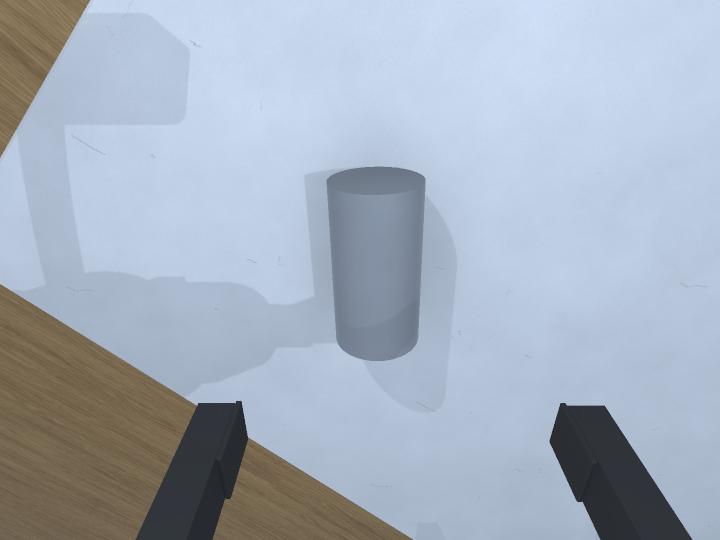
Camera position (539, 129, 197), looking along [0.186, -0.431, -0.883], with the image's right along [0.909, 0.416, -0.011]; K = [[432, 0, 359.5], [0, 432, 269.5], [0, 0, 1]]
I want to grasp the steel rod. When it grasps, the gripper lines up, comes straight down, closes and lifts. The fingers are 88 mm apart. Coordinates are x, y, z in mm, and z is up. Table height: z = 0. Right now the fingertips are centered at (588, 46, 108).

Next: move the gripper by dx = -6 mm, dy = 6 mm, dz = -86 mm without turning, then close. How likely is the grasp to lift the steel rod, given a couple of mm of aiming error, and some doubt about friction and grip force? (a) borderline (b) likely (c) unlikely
a
